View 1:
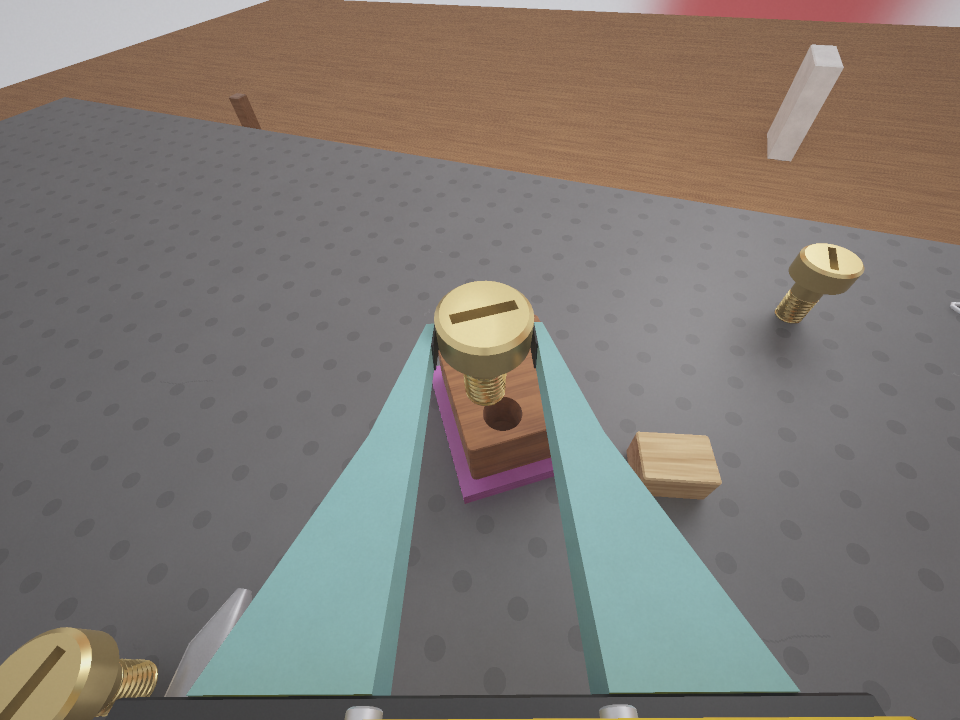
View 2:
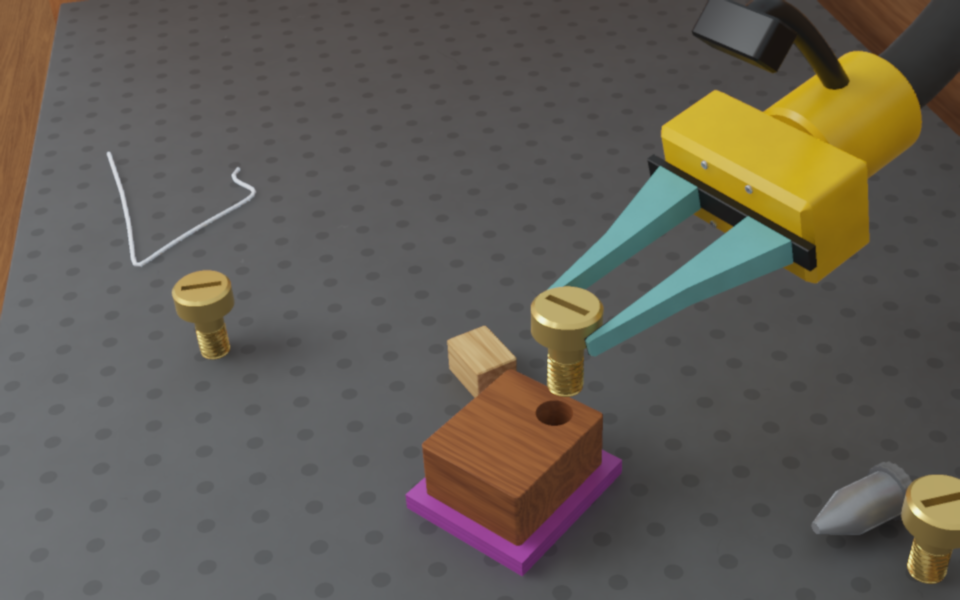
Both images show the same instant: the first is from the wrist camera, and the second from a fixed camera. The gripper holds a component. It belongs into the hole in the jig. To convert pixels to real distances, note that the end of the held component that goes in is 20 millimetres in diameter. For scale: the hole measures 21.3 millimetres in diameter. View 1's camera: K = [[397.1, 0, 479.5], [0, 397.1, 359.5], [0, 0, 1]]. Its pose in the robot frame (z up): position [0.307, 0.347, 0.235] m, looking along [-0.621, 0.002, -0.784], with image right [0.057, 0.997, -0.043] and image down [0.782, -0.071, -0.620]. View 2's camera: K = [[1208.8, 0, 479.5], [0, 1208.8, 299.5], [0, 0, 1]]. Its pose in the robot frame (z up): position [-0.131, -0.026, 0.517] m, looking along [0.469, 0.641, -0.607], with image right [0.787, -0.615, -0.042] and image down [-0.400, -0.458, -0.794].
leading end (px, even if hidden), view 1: (485, 389)
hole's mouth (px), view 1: (502, 413)
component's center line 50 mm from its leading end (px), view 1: (484, 320)
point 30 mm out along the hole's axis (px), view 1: (502, 381)
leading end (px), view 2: (565, 386)
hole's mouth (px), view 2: (554, 412)
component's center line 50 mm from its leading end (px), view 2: (567, 312)
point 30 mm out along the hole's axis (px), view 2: (554, 372)
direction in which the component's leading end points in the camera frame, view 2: [0.02, 0.82, 0.57]
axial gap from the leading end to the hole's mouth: 25.2 mm
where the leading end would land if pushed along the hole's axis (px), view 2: (565, 420)
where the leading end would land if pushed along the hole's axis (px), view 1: (486, 415)

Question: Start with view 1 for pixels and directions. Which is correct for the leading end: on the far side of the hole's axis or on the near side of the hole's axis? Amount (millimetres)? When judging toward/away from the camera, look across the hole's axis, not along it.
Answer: near side, 1.3 mm

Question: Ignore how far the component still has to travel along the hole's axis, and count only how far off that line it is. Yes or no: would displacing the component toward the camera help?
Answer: No

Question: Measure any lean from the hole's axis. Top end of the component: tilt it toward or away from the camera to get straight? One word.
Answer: away
